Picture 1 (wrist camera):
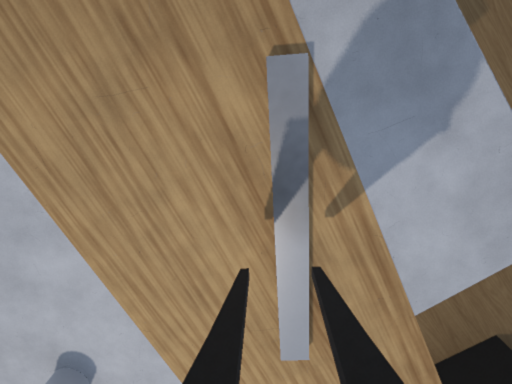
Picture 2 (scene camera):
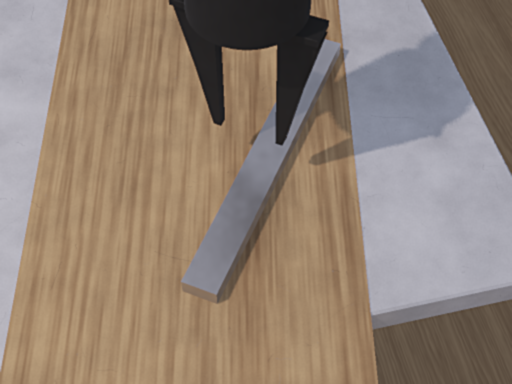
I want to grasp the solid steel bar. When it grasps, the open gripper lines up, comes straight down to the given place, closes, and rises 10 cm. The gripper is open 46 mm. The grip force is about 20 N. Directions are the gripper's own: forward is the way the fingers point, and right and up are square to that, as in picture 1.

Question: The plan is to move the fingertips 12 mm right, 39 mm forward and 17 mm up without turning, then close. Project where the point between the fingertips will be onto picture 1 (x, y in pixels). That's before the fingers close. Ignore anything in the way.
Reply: (291, 227)

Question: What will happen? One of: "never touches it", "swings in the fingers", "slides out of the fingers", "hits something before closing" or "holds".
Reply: holds
